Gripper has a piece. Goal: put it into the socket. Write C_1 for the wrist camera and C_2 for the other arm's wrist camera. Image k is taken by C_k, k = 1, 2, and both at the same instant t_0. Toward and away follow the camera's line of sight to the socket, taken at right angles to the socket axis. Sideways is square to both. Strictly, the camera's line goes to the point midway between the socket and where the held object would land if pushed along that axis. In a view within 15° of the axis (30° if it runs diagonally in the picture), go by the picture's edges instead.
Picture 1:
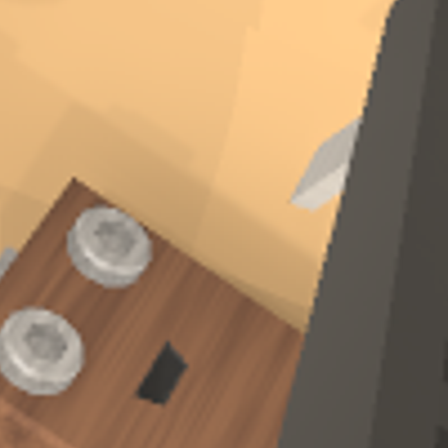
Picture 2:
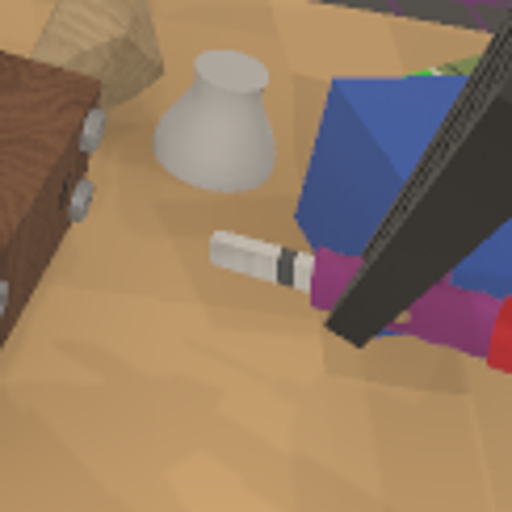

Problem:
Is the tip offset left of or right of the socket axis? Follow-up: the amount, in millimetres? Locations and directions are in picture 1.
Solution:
Right, 0.1 mm

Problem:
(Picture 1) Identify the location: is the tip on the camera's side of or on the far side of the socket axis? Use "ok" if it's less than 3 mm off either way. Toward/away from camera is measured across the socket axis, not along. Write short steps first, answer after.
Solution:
Picture 1: tip at (309, 184), socket at (163, 376)
Picture 2: tip at (212, 248), socket at (63, 192)
Let g be the gap along the axis, d the offset away from picture 1's camera, and s the offset to the right in picture 1
s ≈ 0.1 mm
In picture 1 it looks 16.7 mm out along the axis: 0.69 g + 0.72 d = 16.7
In picture 2 it looks 22.6 mm out along the axis: 0.98 g + 0.09 d - 0.15 s = 22.6
Solving: g = 23.0 mm, d = 1.2 mm
So: ok

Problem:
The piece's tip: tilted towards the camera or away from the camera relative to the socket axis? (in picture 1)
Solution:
Away

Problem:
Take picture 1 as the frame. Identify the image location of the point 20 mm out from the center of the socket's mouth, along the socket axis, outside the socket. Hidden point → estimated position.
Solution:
(282, 217)

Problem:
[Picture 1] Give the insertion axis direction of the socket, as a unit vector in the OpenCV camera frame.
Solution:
[-0.45, 0.71, 0.55]

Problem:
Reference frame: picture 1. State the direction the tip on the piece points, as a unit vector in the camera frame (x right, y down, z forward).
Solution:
[-0.52, 0.49, 0.70]

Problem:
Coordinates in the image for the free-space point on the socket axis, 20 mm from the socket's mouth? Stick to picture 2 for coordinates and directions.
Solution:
(195, 234)

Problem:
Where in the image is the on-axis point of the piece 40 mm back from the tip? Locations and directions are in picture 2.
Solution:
(478, 325)

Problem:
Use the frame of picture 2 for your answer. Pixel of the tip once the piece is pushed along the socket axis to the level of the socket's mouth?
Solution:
(62, 199)

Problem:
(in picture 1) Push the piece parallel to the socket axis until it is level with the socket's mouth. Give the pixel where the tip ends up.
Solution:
(171, 367)
